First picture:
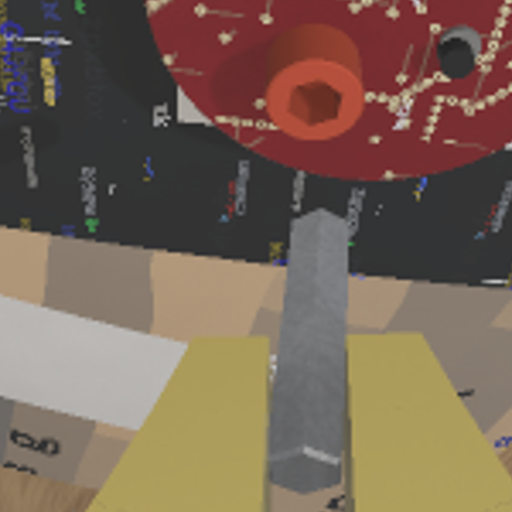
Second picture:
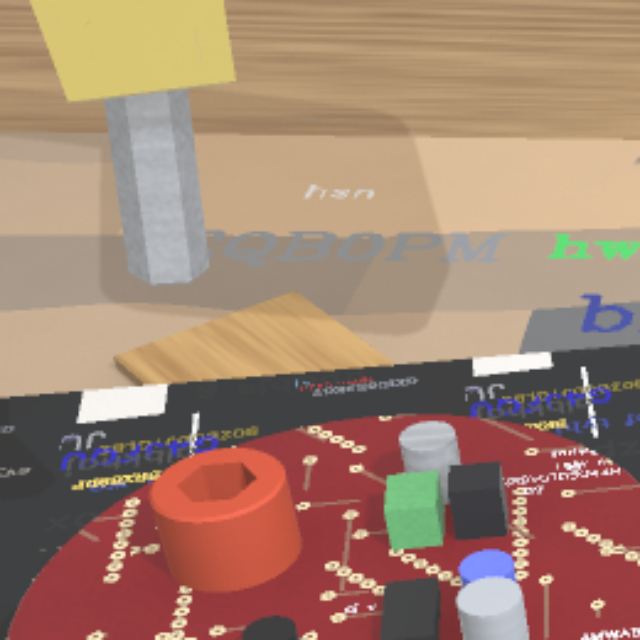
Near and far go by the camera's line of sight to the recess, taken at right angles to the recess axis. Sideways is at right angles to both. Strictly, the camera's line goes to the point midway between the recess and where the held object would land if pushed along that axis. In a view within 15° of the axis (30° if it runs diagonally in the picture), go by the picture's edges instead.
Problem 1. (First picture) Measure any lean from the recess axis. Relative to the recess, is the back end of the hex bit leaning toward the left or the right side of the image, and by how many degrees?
Toward the left side, 4 degrees
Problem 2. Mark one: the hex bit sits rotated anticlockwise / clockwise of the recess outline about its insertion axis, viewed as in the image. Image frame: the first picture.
anticlockwise
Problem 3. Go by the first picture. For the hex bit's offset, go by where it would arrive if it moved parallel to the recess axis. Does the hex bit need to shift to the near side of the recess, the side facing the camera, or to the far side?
far
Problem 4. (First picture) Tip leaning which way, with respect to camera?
Away from the camera.
